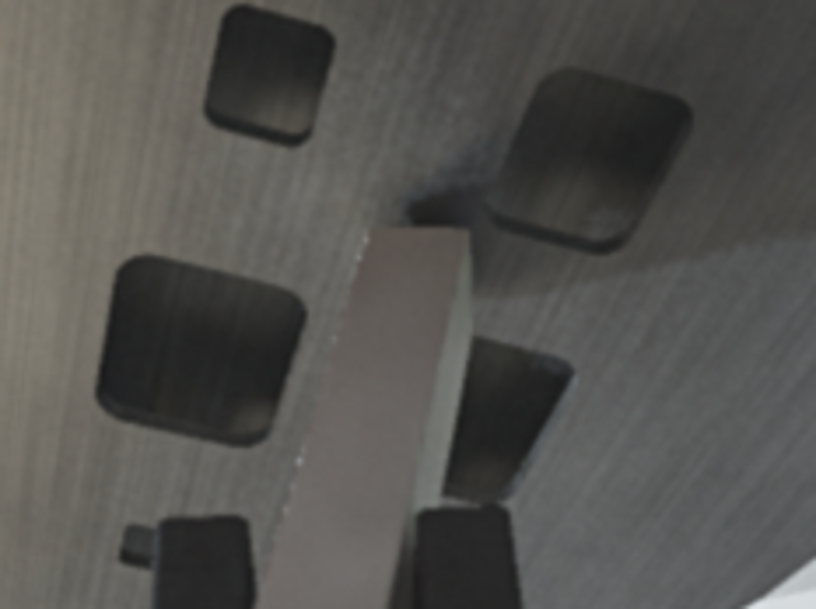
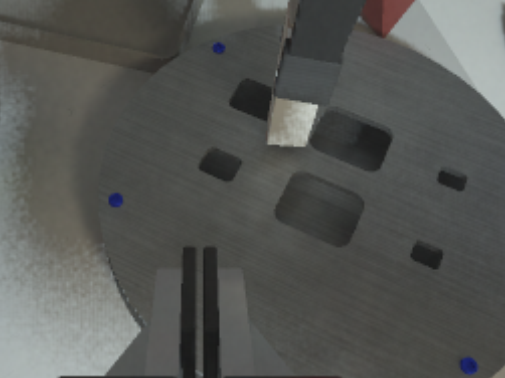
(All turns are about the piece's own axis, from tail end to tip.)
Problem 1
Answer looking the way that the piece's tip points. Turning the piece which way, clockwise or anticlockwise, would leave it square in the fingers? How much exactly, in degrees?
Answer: 4° clockwise

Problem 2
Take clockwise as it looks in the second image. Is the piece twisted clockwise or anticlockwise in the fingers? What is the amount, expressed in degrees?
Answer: 4° anticlockwise
